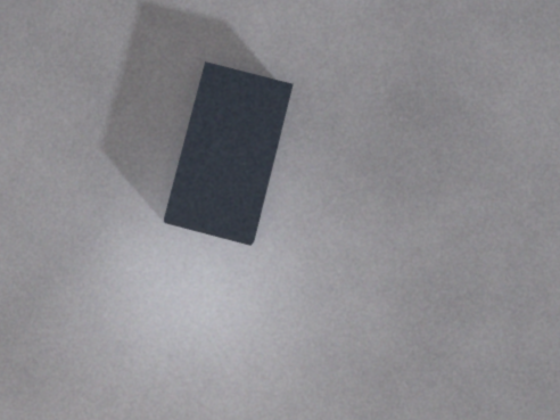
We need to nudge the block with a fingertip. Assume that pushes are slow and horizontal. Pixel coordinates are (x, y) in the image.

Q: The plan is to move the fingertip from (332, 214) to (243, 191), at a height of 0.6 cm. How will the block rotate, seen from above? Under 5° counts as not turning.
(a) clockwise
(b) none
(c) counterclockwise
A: a
